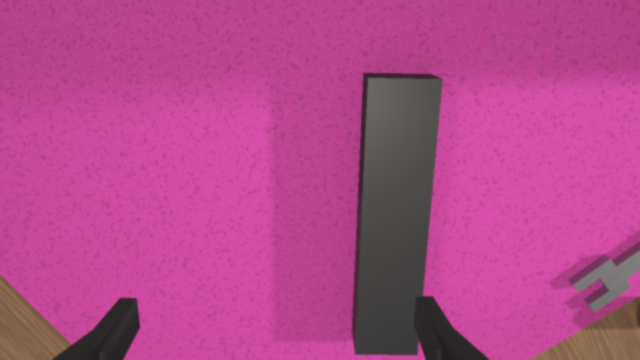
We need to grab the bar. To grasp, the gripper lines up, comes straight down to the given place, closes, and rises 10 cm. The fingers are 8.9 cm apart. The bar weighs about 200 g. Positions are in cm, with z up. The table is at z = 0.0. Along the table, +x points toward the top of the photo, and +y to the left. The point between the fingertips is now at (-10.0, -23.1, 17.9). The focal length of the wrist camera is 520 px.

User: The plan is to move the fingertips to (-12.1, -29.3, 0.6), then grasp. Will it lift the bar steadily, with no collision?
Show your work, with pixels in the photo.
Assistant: Open fingertips: (318, 193) and (453, 193)
Their height above the table: 0.6 cm
Way in: clear.
The fingers overlap it by 2.2 cm from their tips.
Width at the pads: 4.2 cm
Once gripped, the pads press on it head-on.
Weight: about 200 g
Center of mass: (391, 220), 1.6 cm horizontally from the middle of where it's gripped
The pads can hold that.
Answer: Yes.
